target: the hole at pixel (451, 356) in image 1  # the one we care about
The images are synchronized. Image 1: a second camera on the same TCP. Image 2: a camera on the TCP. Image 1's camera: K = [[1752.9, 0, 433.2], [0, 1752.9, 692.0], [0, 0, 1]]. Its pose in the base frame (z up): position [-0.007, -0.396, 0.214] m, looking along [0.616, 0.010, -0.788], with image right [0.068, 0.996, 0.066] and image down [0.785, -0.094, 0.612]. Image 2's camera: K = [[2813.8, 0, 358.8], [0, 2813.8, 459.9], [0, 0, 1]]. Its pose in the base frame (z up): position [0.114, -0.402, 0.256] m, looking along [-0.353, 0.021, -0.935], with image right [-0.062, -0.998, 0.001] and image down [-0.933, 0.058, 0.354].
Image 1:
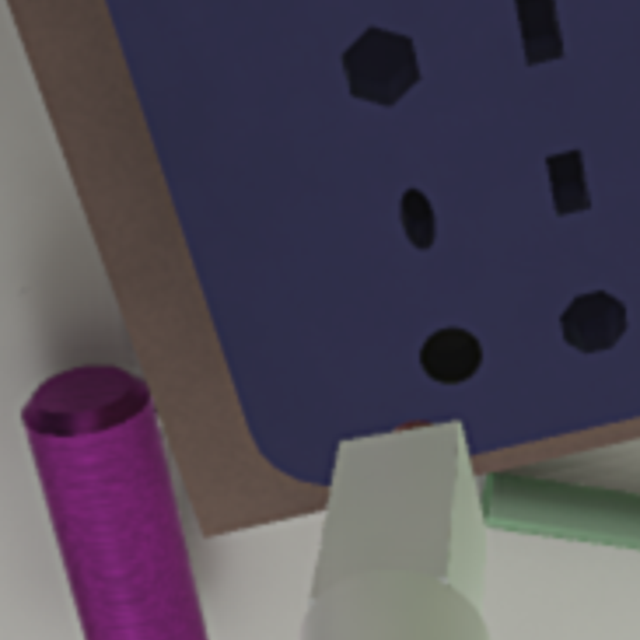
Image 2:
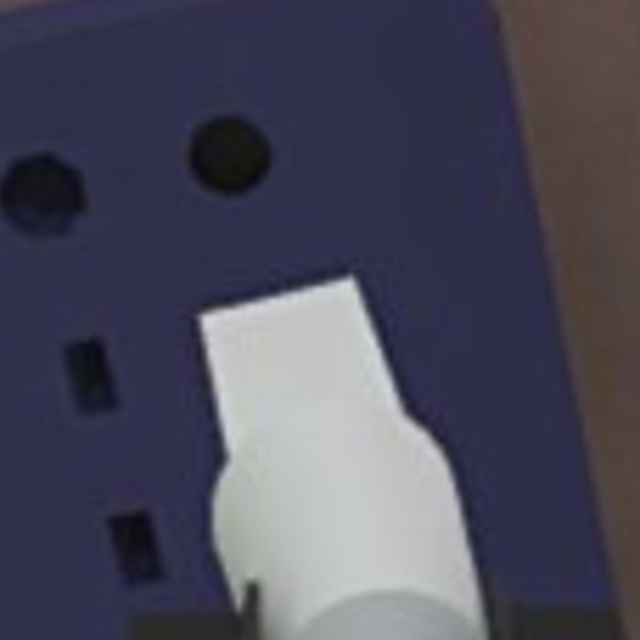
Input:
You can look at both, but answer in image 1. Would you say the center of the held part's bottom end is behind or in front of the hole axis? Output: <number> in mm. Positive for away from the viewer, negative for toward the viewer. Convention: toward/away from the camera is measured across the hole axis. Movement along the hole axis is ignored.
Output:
-5.3

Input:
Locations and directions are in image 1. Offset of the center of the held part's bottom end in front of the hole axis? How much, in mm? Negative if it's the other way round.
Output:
+5.3

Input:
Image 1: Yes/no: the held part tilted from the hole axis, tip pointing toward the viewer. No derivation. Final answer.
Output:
No

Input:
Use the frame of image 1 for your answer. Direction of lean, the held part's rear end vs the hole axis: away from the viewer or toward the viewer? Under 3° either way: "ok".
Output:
ok

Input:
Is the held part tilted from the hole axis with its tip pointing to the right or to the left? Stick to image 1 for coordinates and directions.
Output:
Right

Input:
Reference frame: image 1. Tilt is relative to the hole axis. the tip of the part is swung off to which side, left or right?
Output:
right
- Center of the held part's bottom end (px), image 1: (419, 447)
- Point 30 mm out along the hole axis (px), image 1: (480, 537)
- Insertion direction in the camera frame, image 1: [-0.07, -0.61, 0.79]
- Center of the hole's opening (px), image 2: (229, 156)
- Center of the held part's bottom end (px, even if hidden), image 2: (285, 337)
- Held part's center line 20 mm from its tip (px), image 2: (320, 461)
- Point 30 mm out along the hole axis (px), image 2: (207, 288)
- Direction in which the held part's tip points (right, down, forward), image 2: [-0.12, -0.37, 0.92]
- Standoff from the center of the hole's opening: 24.3 mm
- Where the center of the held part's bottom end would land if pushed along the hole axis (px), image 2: (293, 225)
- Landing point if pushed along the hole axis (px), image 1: (402, 308)

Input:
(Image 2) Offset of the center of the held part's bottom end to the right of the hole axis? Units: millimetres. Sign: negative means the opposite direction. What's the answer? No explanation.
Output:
+4.8

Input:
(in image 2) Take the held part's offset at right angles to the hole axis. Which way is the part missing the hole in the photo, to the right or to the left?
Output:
It's missing it to the right.
